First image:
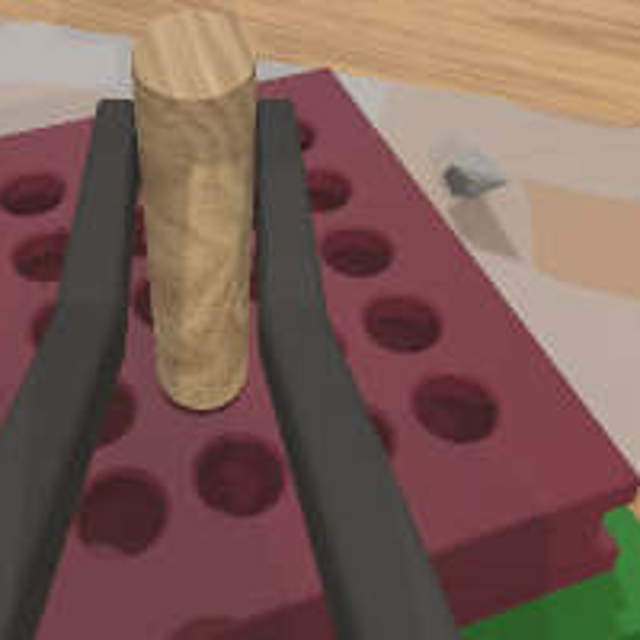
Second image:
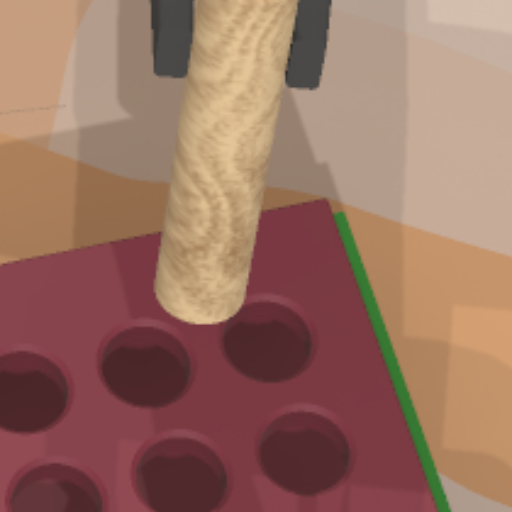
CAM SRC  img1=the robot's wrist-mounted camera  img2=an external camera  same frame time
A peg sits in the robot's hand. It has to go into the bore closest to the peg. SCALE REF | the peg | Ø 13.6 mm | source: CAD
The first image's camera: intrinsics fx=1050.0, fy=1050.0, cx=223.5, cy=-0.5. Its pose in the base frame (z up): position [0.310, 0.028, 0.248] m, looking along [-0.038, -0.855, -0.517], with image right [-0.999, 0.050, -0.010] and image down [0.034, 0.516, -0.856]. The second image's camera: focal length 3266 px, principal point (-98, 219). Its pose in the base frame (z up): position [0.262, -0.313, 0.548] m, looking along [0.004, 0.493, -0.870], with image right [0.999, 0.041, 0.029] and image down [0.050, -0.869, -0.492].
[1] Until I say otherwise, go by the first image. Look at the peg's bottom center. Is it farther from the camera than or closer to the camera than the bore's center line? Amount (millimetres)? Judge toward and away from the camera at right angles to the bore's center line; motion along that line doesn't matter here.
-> Farther, 0.2 mm
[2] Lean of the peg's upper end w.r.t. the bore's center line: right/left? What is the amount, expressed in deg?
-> Right, 0.4 degrees
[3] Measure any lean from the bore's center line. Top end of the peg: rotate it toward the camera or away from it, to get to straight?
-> Away
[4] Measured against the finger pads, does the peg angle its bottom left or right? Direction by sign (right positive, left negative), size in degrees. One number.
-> 0.0
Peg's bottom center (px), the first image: (202, 365)
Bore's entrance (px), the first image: (239, 473)
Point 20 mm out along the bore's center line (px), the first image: (239, 392)
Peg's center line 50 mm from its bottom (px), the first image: (196, 155)
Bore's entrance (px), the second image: (146, 363)
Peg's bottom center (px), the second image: (199, 289)
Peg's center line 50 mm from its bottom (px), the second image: (237, 57)
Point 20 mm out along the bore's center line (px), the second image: (158, 303)
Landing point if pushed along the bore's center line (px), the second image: (182, 367)
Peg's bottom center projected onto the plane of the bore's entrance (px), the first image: (205, 472)
